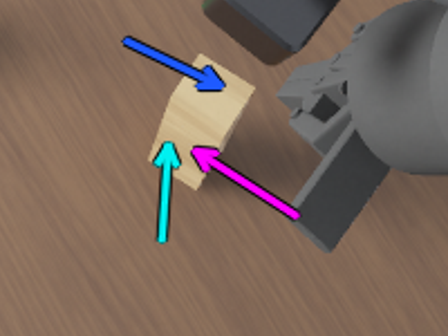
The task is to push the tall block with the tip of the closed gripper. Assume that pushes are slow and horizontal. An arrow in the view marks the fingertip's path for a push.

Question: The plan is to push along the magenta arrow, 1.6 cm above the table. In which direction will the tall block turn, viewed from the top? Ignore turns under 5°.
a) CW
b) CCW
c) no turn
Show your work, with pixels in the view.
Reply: The push goes from [295, 215] to [196, 151].
In the view, it goes mostly left.
The center of mass is at [198, 126]. Projected to the push's height, it's at [189, 146].
The push's line passes through the center of mass.
Pushing left, through the center of mass, slides it with almost no turn.
Answer: c
